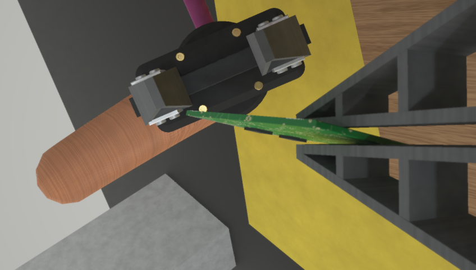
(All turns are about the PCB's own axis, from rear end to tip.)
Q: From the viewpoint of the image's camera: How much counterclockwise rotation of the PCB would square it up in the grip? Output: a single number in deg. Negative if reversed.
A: 10.6

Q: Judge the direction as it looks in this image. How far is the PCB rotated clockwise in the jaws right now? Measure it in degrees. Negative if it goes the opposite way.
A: 10.6
